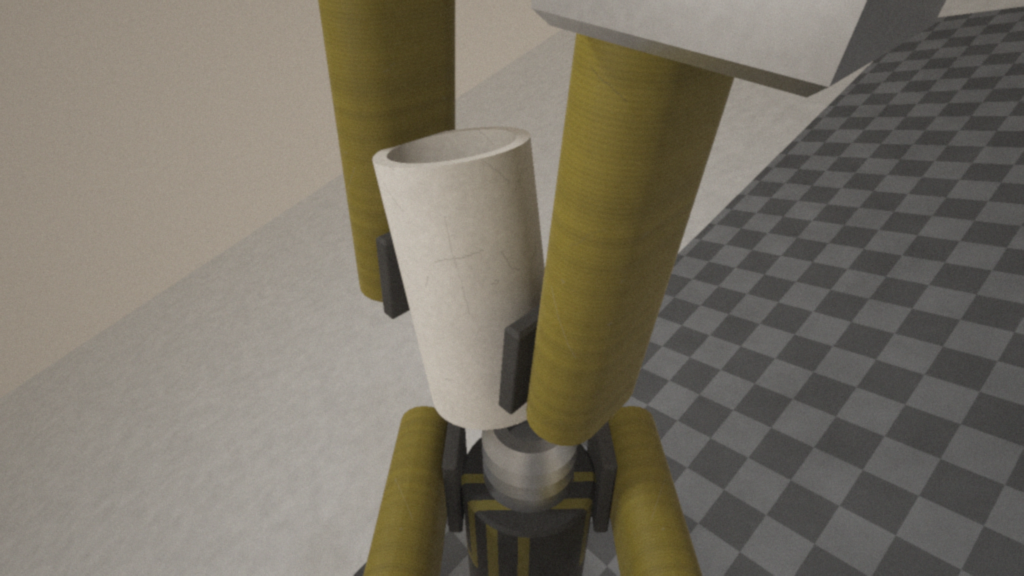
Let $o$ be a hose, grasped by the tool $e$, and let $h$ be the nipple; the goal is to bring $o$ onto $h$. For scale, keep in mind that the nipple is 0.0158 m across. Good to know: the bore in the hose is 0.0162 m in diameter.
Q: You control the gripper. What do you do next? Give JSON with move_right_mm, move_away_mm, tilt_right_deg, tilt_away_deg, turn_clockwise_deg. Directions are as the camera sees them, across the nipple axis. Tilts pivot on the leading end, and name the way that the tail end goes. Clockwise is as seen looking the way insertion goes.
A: {"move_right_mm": 5.6, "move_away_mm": -1.9, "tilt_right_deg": 7, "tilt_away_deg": -7, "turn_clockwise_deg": 0}

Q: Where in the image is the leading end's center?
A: (494, 387)

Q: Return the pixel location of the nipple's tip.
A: (530, 421)

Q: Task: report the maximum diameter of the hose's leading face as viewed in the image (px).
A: 125 px

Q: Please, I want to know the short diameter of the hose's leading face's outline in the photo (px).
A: 78 px

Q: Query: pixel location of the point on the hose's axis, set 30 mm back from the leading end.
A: (462, 205)

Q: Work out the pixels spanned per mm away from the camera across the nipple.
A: 4.9

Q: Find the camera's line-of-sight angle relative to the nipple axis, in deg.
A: 41°

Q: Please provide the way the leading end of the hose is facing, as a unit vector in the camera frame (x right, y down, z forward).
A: [0.13, 0.88, 0.46]

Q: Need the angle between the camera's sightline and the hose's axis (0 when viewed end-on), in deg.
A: 52°

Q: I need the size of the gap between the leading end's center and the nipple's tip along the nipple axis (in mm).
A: 5.8 mm

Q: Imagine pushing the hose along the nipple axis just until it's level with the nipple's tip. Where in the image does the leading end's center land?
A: (495, 412)

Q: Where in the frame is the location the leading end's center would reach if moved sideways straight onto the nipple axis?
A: (531, 396)
